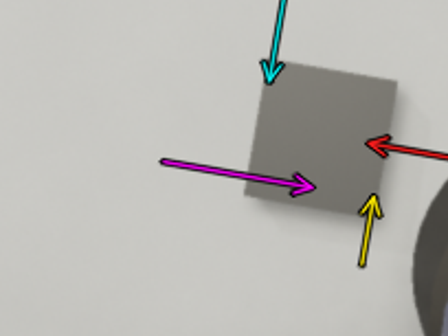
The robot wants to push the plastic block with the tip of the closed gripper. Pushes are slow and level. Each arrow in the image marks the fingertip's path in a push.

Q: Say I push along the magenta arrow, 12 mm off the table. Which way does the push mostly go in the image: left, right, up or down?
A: right

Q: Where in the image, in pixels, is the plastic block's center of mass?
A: (321, 136)

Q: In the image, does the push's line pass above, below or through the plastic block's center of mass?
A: Below it

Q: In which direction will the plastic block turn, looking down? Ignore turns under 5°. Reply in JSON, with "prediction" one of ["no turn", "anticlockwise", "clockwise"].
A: {"prediction": "anticlockwise"}
